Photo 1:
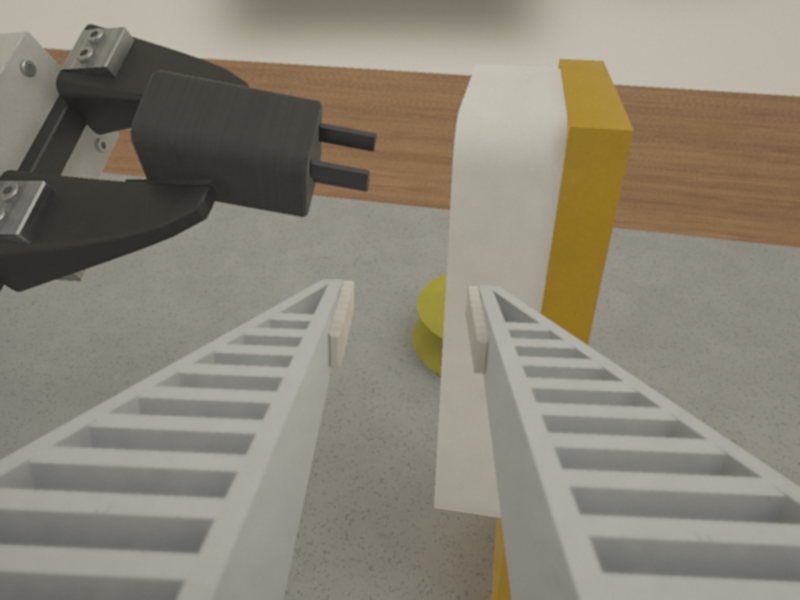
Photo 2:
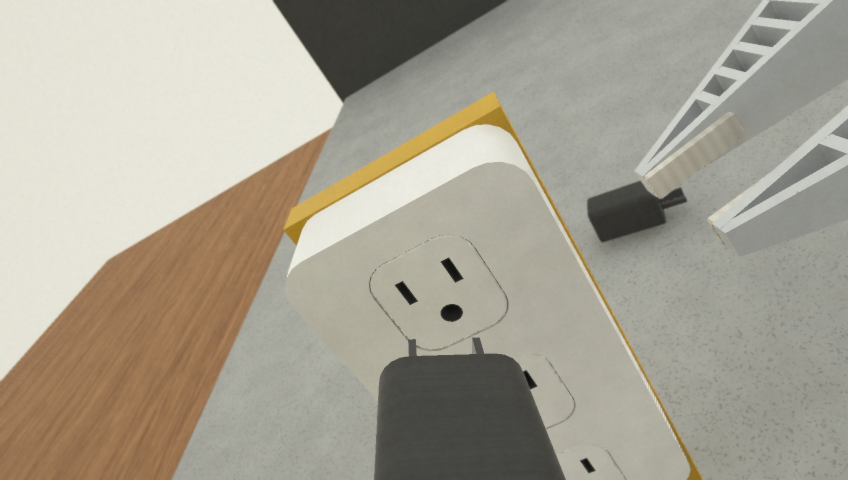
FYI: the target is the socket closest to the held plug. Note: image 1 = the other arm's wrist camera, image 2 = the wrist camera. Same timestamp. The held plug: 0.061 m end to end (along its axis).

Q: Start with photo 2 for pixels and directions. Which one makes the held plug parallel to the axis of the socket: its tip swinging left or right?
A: right
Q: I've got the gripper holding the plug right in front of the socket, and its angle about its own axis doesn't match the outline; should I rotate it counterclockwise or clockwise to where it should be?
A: Rotate it 31° counterclockwise.
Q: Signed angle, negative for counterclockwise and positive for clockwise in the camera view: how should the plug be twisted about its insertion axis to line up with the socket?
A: -31°
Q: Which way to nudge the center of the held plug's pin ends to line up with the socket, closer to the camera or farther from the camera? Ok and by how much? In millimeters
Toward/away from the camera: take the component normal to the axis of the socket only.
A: closer, 0.1 mm
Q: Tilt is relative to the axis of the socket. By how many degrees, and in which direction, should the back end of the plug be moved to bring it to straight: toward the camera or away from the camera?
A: 12°, away from the camera
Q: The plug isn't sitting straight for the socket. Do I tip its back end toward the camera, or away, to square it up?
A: Away
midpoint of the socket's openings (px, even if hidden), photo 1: (462, 179)
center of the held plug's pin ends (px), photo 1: (370, 172)
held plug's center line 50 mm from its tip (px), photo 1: (193, 139)
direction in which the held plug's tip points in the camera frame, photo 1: [0.98, 0.17, 0.06]
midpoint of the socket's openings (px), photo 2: (439, 296)
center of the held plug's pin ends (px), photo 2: (443, 373)
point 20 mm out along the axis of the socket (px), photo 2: (443, 352)
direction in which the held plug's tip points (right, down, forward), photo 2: [-0.05, -0.31, 0.95]
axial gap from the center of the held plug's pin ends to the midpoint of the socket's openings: 26.1 mm
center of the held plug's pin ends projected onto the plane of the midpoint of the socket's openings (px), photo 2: (438, 297)
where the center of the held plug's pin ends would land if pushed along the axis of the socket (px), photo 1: (462, 179)
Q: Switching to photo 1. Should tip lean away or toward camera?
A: toward
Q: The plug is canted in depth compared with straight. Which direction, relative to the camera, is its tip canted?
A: Away from the camera
